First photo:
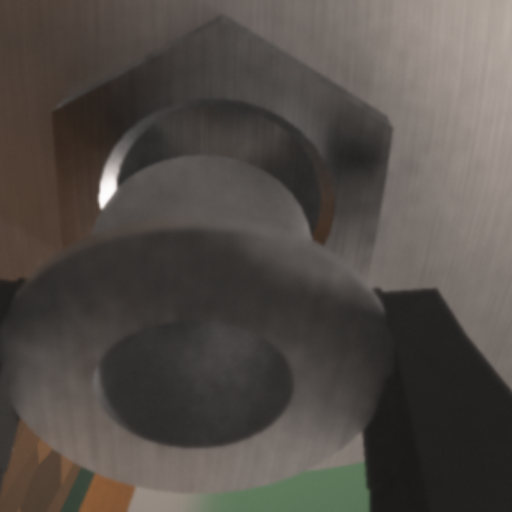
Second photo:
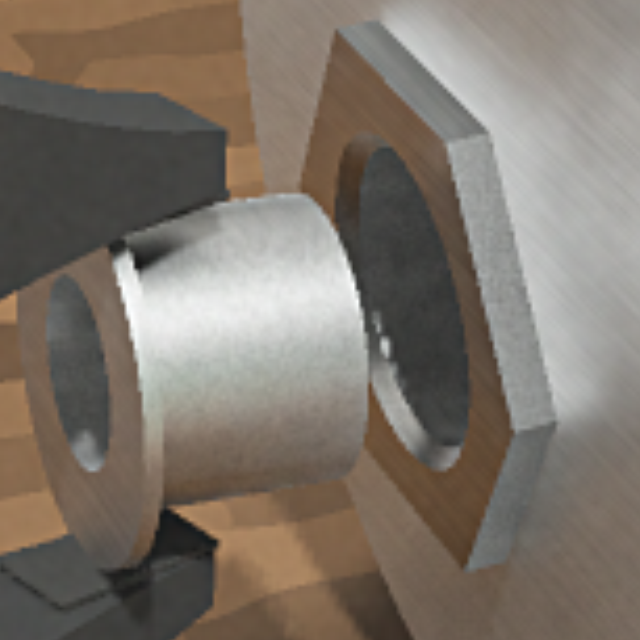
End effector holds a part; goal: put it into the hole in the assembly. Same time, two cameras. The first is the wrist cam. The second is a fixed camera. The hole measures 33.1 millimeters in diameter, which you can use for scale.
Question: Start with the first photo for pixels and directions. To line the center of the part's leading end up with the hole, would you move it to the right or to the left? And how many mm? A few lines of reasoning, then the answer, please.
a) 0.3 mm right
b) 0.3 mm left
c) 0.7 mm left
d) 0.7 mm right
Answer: Leading end at [201, 253], hole at [215, 210]
Gap along the axis ≈ 10.6 mm
Pushed straight in, it lands at [209, 216]
Its miss has a component of 4.7 px to the left
Scale that way ≈ 6.38 px/mm
Offset = 4.7 / 6.38 = 0.7 mm
Answer: d

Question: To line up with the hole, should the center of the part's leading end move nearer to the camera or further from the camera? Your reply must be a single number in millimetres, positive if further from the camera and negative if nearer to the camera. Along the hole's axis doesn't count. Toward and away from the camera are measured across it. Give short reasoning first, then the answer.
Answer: The first photo: leading end at [201, 253], hole at [215, 210]
The second photo: leading end at [313, 336], hole at [400, 302]
Let g be the gap along the axis, d the offset away from the first photo's camera, and s the offset to the right in the first photo
s ≈ -0.7 mm
In the first photo it looks 6.4 mm out along the axis: 0.5 g + 0.86 d + 0.01 s = 6.4
In the second photo it looks 9.9 mm out along the axis: 0.95 g - 0.24 d - 0.2 s = 9.9
Solving: g = 10.6 mm, d = 1.3 mm
Answer: -1.3

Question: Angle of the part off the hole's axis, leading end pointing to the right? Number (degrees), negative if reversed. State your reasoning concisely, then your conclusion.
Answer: Leading end at [201, 253]
20 mm back along its center line: [196, 351]
If it were straight, that would be at [177, 349]
The difference has a component of 18.2 px to the right
At about 8.93 px/mm, that's 18.2 / 8.93 = 2.0 mm
Its back end leans asin(2.0 / 20) = 6° that way, so its leading end points to the left
Answer: -6
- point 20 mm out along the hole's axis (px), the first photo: [198, 287]
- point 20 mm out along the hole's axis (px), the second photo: [226, 345]
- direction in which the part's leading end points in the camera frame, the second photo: [0.92, -0.16, 0.35]
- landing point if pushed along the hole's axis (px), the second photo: [404, 313]
